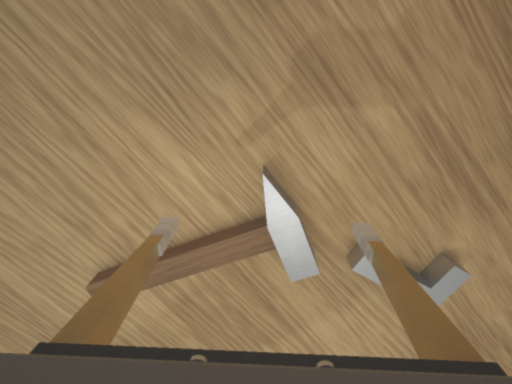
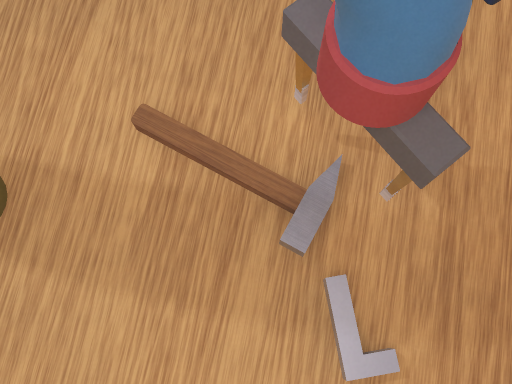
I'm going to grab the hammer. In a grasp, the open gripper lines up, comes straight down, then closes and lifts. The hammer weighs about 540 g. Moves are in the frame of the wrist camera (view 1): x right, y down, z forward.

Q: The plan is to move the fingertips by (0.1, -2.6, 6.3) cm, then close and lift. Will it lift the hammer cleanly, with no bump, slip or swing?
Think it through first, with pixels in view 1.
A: Open fingertips: (201, 183) and (328, 186)
Their height above the table: 1.5 cm
Way in: clear.
The fingers overlap it by 1.2 cm from their tips.
Width at the pads: 1.1 cm
Once gripped, the pads press on it about 15° from head-on.
Weight: about 540 g
Center of mass: (275, 235), 4.9 cm horizontally from the middle of where it's gripped
That's more twist than the pads can resist.
Answer: No
